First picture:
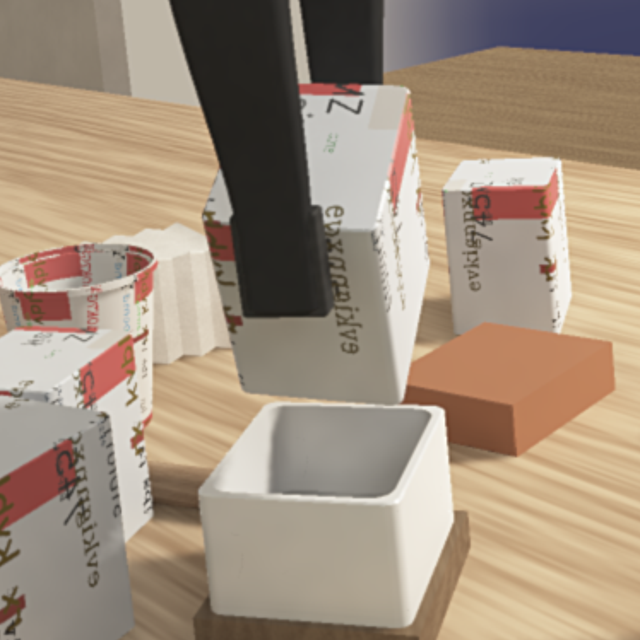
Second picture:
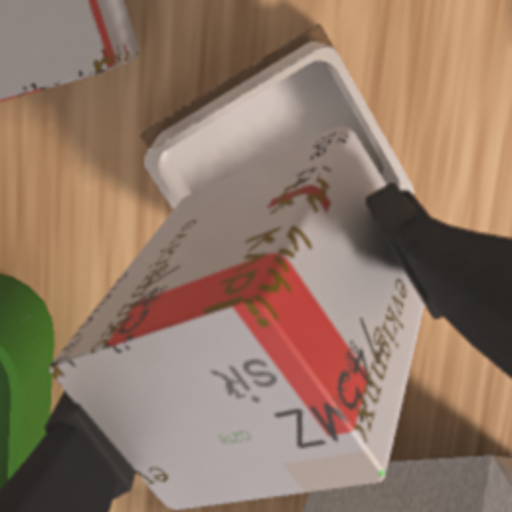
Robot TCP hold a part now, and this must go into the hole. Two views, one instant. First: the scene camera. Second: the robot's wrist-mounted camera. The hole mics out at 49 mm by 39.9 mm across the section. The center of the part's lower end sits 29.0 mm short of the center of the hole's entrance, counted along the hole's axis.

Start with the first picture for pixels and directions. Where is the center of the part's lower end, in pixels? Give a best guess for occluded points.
x=337, y=323

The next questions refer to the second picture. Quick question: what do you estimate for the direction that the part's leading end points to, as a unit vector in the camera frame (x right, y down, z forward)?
[0.32, -0.51, 0.80]

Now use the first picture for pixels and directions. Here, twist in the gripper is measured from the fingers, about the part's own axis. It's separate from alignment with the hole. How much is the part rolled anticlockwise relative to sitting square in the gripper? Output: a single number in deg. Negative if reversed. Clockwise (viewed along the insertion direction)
1

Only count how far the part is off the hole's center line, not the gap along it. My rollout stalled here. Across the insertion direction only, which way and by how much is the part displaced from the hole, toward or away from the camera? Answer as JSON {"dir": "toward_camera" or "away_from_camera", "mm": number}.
{"dir": "toward_camera", "mm": 1.8}

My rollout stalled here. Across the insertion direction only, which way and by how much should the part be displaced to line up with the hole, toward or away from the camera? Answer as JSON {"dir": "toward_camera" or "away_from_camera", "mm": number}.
{"dir": "away_from_camera", "mm": 1.8}

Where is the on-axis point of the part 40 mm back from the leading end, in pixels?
x=314, y=187

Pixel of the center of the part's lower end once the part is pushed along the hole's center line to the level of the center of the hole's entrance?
x=350, y=449

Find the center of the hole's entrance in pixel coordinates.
x=326, y=447

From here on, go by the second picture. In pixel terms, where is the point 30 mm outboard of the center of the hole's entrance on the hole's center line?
x=289, y=210

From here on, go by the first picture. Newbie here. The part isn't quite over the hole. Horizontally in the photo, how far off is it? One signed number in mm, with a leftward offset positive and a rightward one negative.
-5.3 mm

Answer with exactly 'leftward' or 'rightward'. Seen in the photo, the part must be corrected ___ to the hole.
leftward

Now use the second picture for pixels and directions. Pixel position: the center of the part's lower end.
x=301, y=232

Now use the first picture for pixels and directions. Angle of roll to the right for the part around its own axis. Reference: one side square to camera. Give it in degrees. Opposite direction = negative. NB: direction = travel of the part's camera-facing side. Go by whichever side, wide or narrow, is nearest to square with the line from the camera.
-18

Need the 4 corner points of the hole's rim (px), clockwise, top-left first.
x=272, y=404, x=435, y=408, x=390, y=499, x=205, y=490

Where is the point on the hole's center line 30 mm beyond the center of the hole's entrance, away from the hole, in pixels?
x=313, y=318

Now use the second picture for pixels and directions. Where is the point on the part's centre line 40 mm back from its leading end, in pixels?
x=230, y=372

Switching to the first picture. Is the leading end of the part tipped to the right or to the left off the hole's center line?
Right

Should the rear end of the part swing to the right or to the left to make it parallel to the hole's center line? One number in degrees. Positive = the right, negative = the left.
3

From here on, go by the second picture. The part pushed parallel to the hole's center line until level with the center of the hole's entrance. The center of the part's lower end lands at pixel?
x=291, y=197

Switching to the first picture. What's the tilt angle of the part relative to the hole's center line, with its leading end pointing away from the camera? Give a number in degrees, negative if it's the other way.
28

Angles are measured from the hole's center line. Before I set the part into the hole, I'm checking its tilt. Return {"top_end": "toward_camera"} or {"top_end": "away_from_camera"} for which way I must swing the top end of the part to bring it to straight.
{"top_end": "away_from_camera"}

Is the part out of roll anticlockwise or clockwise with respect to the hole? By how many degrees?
Anticlockwise, 1°

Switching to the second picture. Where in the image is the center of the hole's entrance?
x=280, y=177
